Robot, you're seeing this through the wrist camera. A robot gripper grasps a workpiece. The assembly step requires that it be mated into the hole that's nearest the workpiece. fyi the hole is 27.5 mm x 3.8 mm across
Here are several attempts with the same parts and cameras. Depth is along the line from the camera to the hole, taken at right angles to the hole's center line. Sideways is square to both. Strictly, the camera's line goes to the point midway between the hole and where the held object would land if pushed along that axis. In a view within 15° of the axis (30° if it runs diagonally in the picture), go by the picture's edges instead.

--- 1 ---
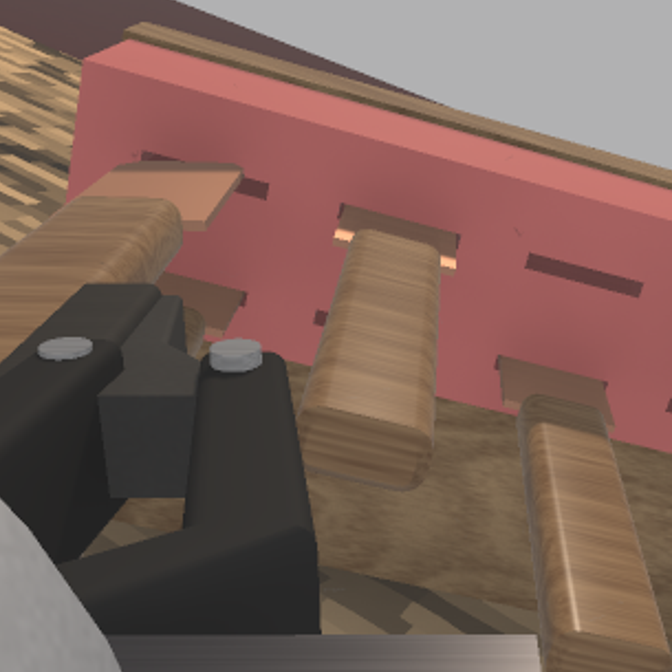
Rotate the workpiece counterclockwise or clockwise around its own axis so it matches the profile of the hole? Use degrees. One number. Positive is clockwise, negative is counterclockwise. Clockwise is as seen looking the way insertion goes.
13.2

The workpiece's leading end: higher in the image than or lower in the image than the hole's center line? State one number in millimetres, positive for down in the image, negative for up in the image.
-3
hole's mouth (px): [204, 175]

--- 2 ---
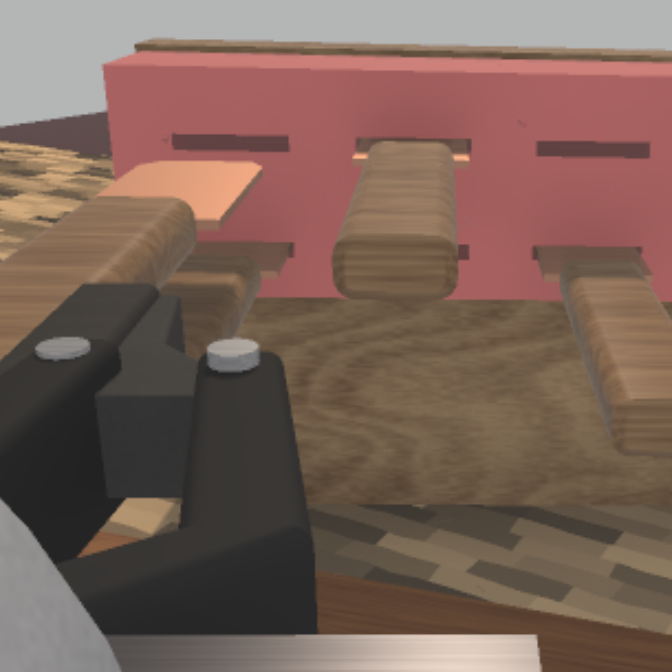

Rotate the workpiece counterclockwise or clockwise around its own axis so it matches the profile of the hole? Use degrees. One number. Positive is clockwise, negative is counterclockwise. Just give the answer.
0.0

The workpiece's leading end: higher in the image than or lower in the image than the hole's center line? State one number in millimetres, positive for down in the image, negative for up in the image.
0
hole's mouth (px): [230, 143]

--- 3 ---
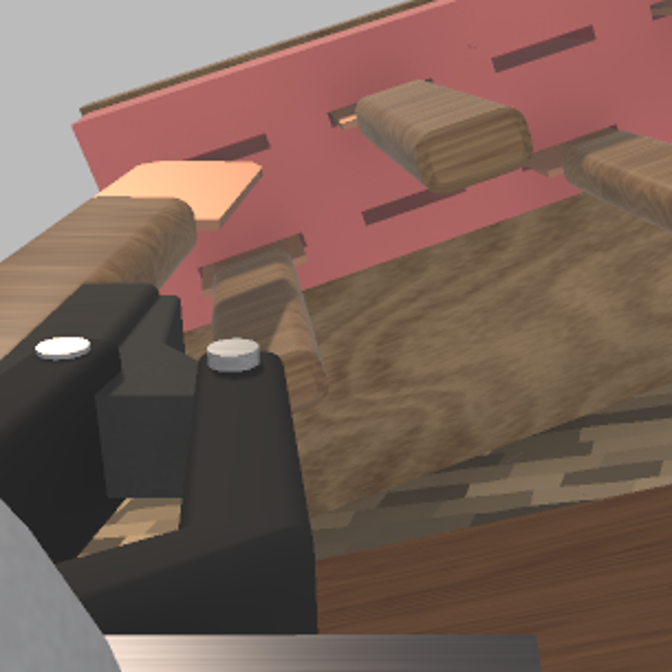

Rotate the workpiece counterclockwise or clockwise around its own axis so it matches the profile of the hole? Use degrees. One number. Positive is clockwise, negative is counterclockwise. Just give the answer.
-17.6

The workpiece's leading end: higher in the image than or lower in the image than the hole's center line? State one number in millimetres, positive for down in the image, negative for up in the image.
-3
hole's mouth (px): [214, 158]

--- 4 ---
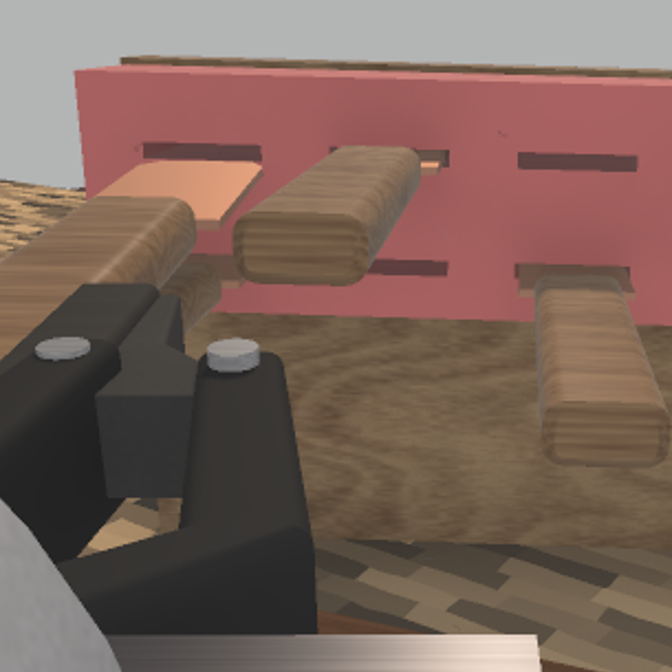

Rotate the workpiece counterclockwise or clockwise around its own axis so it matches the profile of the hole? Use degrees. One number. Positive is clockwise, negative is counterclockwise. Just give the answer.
0.0

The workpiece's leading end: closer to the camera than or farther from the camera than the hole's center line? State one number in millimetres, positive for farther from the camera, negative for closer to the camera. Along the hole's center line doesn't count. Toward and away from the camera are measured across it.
-6
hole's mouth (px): [202, 151]

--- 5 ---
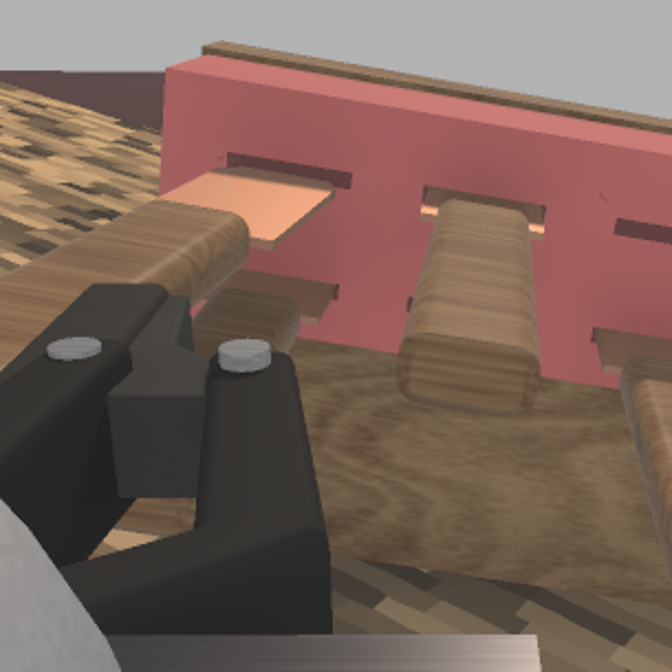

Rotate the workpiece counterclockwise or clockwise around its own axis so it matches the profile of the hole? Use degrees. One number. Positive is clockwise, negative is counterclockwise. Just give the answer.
0.5

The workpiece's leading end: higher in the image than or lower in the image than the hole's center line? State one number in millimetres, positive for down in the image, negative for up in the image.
0
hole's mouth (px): [289, 170]

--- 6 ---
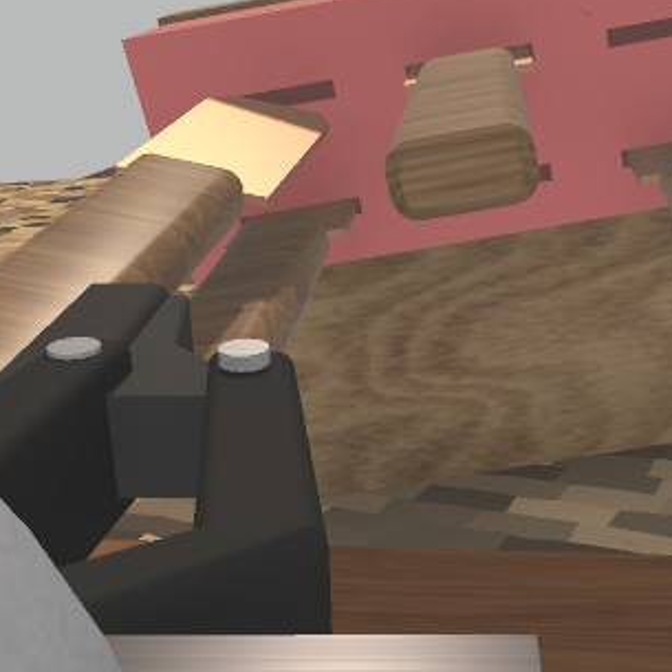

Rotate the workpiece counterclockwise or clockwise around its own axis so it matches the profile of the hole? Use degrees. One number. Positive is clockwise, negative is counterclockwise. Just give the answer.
-20.7

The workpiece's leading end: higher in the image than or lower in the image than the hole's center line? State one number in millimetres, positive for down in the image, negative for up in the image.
0
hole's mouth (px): [271, 99]

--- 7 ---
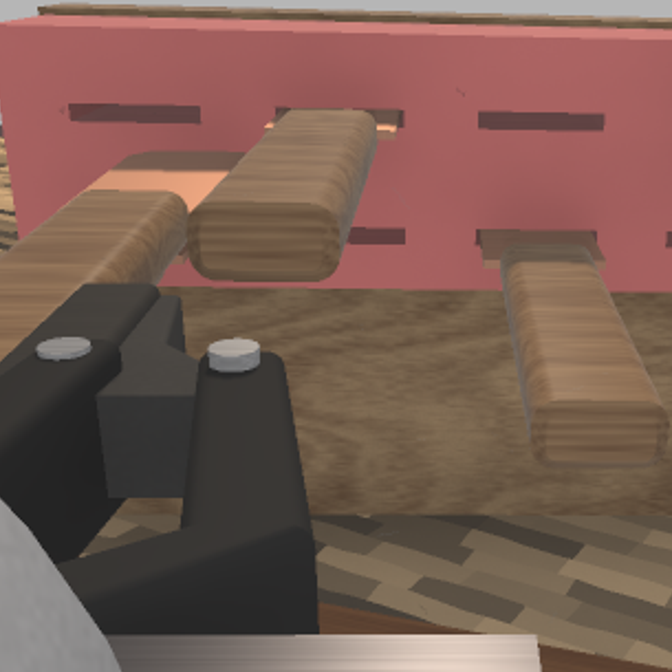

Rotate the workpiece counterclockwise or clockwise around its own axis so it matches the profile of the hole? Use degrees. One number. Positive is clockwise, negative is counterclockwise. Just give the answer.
0.0

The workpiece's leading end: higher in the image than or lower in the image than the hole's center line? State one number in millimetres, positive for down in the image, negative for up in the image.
8
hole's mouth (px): [135, 113]

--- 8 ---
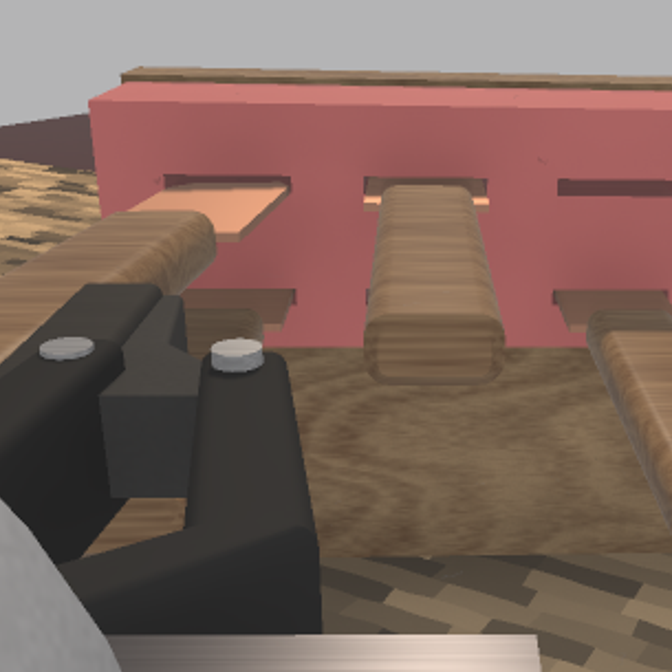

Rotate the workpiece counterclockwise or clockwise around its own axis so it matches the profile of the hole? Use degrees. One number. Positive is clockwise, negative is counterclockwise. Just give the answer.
2.0

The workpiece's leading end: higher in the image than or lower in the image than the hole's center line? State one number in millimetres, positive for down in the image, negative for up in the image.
0
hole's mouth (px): [228, 183]
